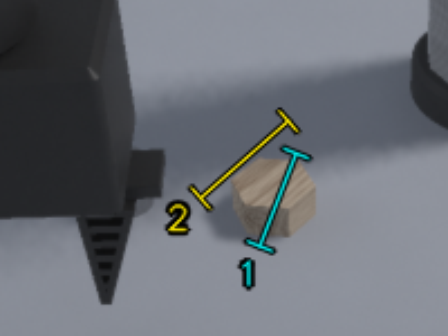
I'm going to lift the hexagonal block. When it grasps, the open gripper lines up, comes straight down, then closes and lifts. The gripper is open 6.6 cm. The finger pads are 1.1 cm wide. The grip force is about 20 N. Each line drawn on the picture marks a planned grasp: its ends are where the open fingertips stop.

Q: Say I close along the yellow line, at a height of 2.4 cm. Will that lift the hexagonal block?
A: No.
